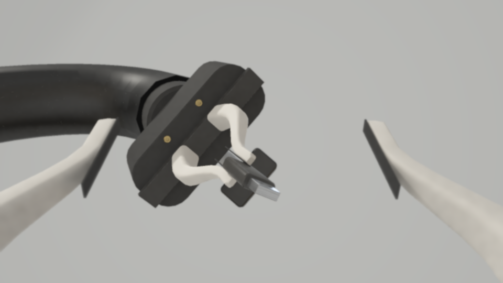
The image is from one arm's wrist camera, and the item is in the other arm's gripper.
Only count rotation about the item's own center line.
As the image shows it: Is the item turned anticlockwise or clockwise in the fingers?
anticlockwise
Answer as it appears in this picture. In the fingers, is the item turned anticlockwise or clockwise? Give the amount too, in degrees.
17° anticlockwise
